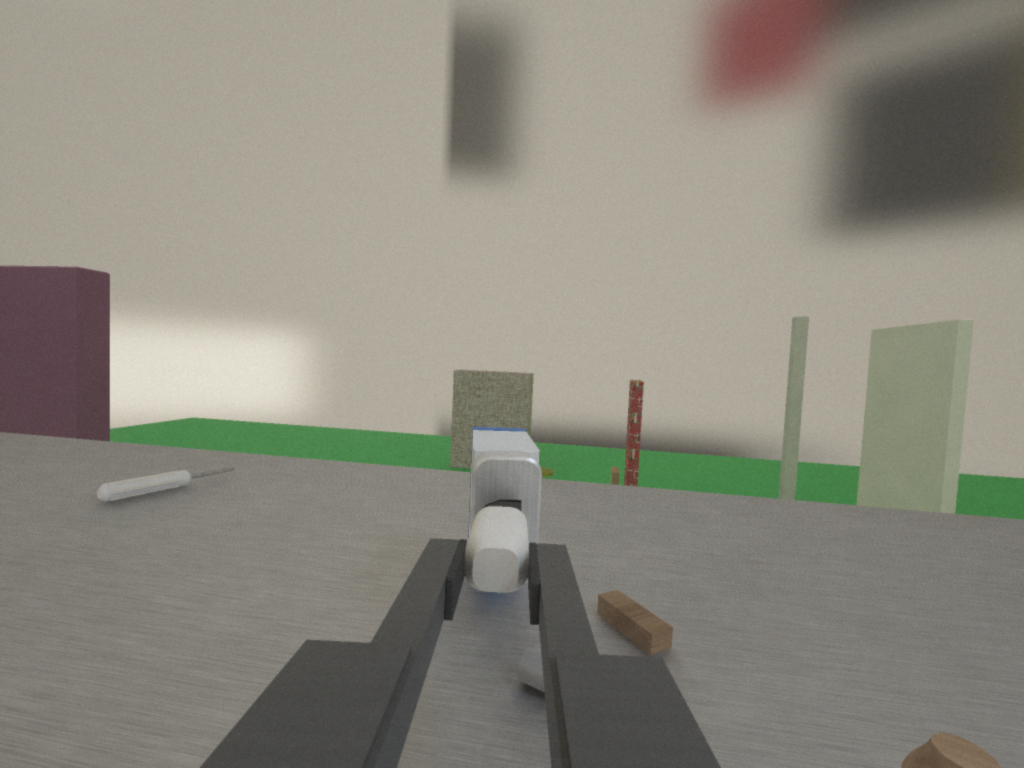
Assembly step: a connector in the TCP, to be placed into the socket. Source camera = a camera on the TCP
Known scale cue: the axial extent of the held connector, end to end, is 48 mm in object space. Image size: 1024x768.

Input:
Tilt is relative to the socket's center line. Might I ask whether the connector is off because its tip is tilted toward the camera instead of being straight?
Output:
No

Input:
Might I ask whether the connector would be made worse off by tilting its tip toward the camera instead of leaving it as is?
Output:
No

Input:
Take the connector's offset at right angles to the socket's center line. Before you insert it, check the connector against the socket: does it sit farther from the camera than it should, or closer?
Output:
Closer

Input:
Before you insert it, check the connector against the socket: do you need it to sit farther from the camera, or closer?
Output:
Farther

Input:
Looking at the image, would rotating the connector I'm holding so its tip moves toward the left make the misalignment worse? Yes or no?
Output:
No
